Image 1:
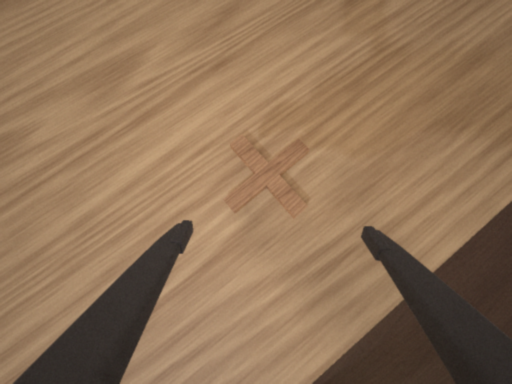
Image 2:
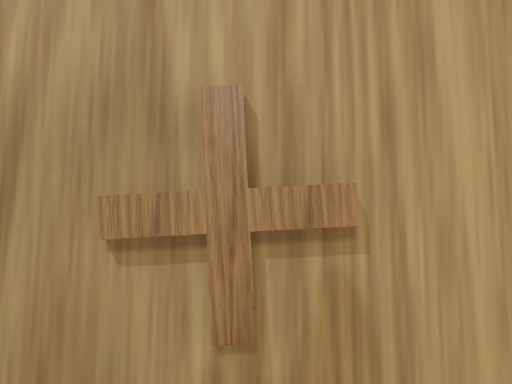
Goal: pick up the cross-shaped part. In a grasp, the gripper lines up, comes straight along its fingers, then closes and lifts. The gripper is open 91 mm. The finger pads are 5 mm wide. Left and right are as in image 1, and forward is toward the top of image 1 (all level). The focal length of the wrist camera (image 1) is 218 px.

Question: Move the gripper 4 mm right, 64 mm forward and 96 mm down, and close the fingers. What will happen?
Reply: It's held firmly, and lifts cleanly.

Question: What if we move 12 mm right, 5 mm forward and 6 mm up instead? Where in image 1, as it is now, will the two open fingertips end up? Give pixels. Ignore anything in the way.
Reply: (213, 214) and (389, 220)

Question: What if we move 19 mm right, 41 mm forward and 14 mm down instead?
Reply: (232, 164) and (373, 168)

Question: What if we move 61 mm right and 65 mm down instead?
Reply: (288, 232) and (399, 236)

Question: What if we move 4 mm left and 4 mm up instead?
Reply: (183, 225) and (357, 231)
